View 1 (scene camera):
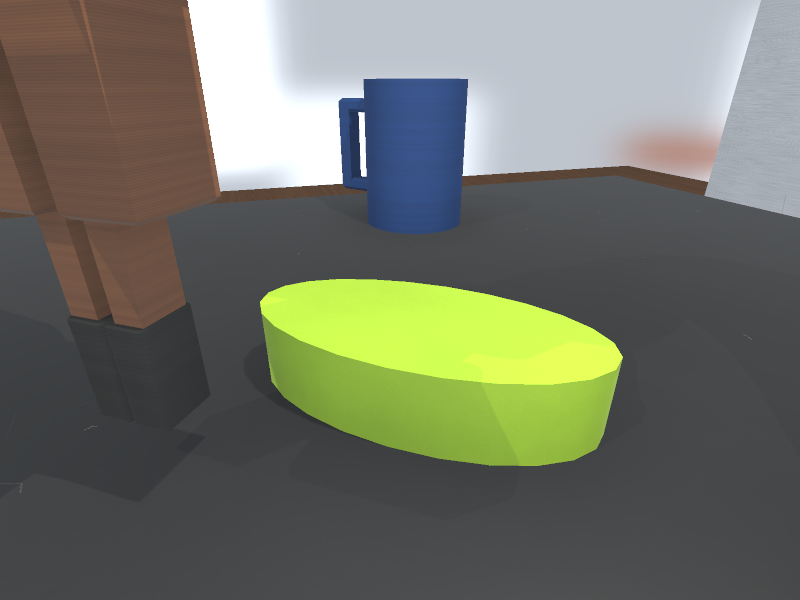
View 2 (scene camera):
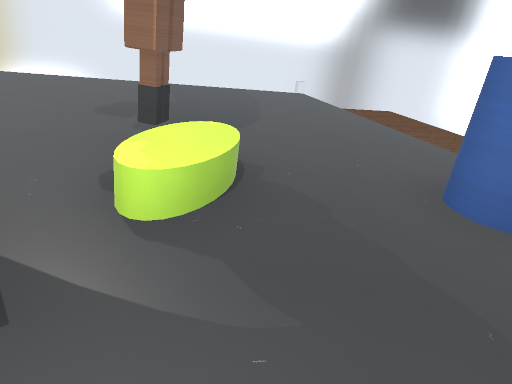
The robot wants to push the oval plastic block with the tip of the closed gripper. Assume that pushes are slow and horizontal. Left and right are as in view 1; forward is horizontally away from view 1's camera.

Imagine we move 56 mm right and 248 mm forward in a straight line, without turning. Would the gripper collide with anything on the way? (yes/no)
yes
